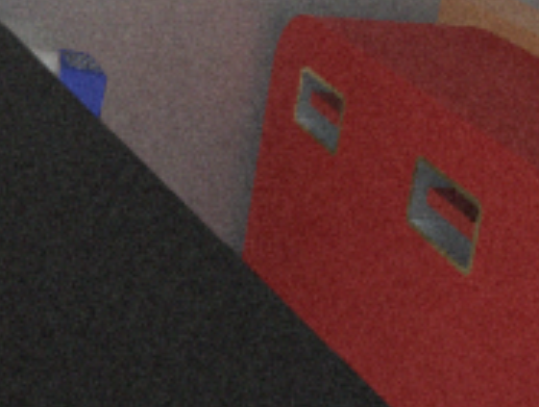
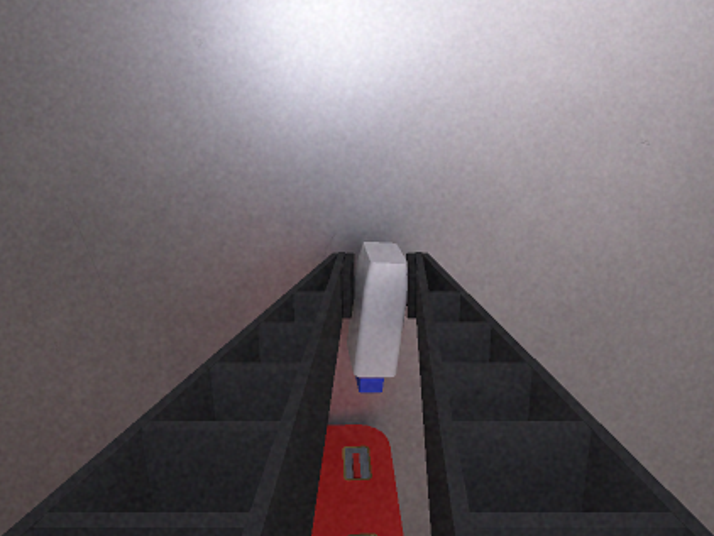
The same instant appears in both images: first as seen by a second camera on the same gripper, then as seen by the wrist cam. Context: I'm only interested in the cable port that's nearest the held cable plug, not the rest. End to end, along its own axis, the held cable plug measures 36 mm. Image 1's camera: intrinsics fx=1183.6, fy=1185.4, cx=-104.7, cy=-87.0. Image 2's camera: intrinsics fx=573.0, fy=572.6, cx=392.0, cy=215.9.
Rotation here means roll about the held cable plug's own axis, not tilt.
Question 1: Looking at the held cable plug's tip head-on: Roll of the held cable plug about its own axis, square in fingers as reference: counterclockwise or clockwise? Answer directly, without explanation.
clockwise
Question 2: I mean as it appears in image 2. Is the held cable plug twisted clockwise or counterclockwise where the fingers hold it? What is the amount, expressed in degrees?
11° counterclockwise
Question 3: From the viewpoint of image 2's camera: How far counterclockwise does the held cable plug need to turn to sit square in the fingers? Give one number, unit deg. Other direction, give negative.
-11
